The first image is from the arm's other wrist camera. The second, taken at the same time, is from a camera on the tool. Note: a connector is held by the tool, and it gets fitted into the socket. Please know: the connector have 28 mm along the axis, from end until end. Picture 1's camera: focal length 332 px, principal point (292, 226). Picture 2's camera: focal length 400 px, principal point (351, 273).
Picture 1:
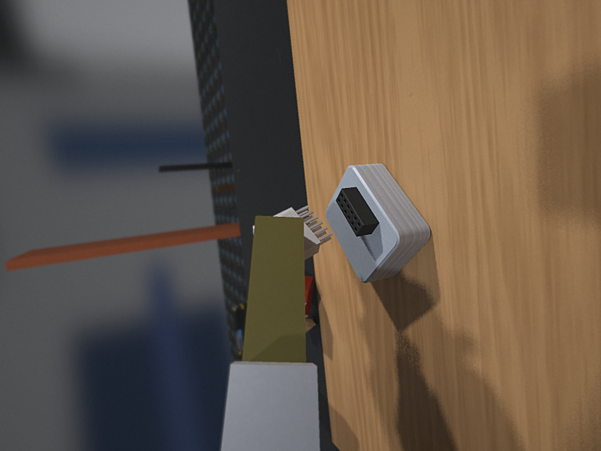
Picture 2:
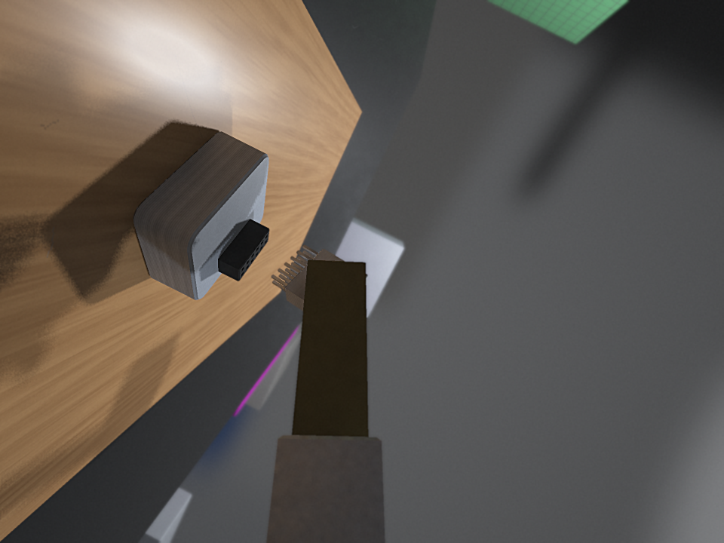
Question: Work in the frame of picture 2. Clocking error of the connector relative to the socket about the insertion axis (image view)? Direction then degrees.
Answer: CCW 2 deg
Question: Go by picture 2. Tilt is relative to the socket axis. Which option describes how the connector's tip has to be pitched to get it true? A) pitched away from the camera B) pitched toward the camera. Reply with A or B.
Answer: B
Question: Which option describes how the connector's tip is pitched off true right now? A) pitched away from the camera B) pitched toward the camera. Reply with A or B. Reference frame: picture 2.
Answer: A
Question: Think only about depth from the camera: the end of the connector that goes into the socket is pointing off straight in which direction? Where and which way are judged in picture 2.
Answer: Away from the camera
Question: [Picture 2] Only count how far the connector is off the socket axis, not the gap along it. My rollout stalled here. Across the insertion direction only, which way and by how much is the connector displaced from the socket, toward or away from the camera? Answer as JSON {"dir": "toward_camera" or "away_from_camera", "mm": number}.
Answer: {"dir": "toward_camera", "mm": 4}
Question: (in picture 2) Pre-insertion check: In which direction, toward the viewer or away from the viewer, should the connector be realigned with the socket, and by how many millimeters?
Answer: Away from the viewer, 4 mm
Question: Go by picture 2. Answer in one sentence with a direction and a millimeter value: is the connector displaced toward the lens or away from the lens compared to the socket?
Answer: It is displaced 4 mm toward the lens.
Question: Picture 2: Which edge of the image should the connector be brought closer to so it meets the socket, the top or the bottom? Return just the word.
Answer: bottom
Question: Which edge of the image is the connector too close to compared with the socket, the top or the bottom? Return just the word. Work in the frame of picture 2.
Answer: top
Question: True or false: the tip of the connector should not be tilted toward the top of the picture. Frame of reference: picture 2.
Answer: True
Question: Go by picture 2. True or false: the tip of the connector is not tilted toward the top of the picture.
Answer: False
